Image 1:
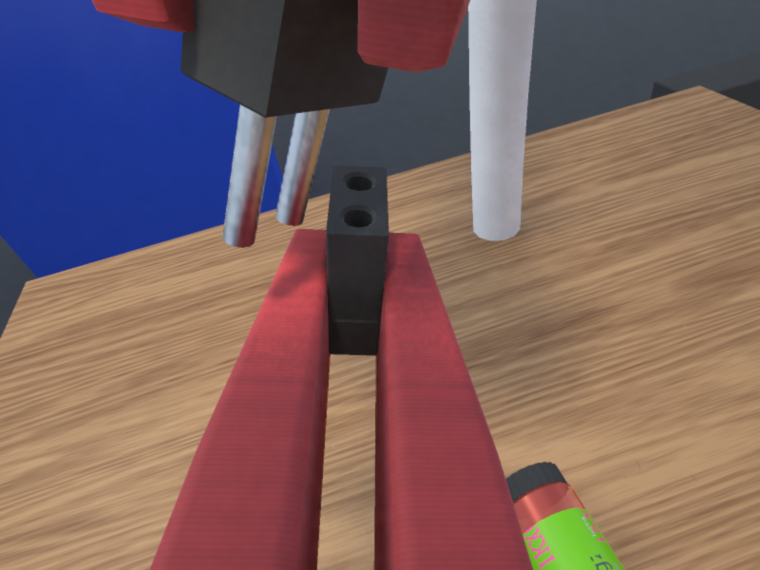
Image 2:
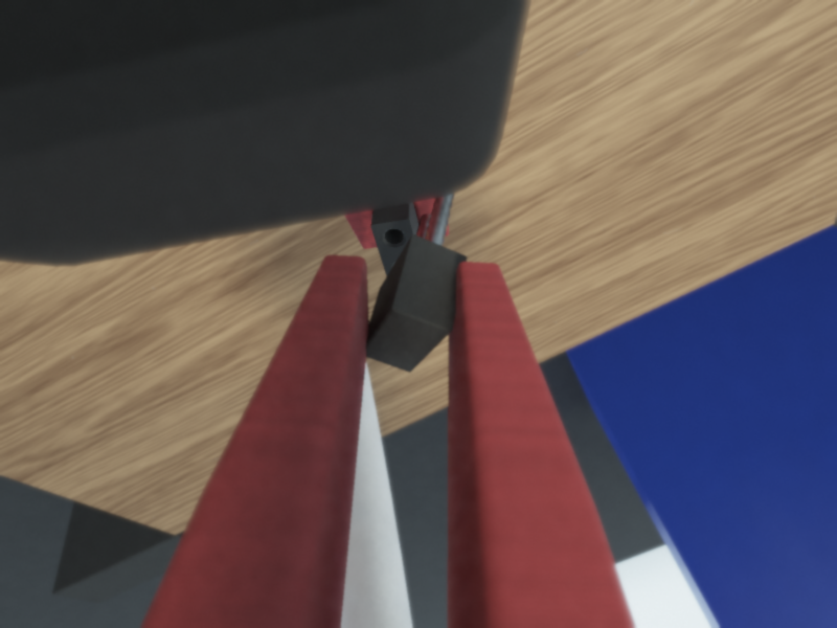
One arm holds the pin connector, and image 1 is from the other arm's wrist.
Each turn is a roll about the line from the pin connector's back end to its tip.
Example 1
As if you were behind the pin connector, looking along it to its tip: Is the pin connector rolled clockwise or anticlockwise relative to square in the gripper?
Clockwise
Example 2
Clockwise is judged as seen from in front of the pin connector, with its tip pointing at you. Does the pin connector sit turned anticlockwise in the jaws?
Yes
